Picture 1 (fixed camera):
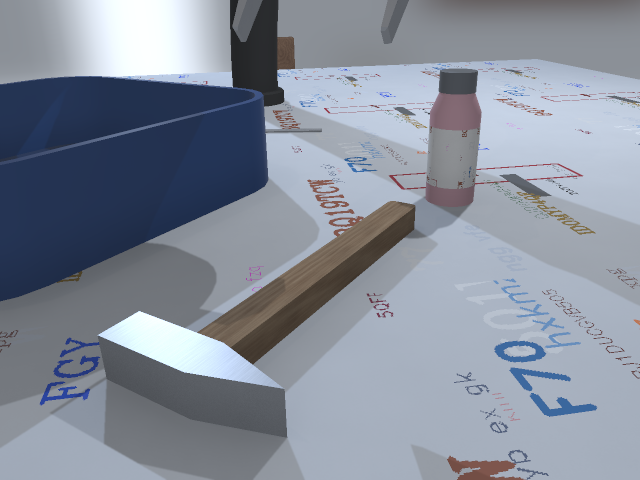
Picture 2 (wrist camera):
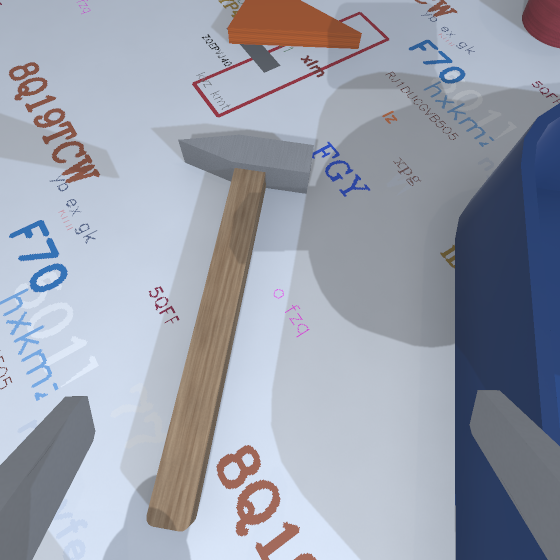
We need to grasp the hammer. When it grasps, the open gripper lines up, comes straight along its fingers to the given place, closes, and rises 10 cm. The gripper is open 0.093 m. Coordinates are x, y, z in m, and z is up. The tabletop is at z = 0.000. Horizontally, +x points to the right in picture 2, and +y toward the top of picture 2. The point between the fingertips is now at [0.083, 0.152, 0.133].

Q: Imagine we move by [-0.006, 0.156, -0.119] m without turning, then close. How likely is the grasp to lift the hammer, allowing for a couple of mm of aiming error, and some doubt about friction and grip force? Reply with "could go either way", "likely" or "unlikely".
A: could go either way
